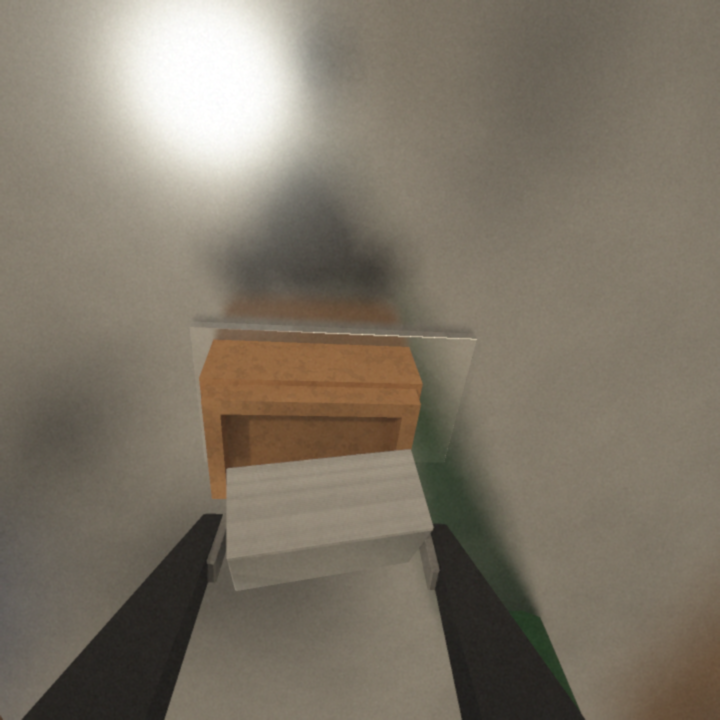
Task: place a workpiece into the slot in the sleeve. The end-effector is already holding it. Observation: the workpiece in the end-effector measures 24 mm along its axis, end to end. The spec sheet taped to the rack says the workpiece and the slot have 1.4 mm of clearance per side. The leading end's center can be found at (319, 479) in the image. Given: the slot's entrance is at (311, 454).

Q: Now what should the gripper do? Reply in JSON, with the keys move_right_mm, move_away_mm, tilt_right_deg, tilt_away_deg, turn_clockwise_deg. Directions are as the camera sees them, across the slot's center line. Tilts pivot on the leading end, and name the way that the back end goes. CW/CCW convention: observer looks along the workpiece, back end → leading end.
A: {"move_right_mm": -2.3, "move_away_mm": -1.1, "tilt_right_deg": -7, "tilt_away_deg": -18, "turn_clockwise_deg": 0}

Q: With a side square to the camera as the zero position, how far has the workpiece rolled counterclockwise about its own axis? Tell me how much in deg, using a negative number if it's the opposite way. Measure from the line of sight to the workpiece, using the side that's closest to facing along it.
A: -8
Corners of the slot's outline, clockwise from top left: (220, 414), (402, 417), (388, 487), (226, 488)
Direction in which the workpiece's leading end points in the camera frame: [-0.19, -0.76, 0.62]
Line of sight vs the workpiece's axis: 66°
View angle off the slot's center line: 44°
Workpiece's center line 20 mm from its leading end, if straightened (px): (320, 537)
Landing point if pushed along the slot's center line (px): (318, 456)
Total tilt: 19°
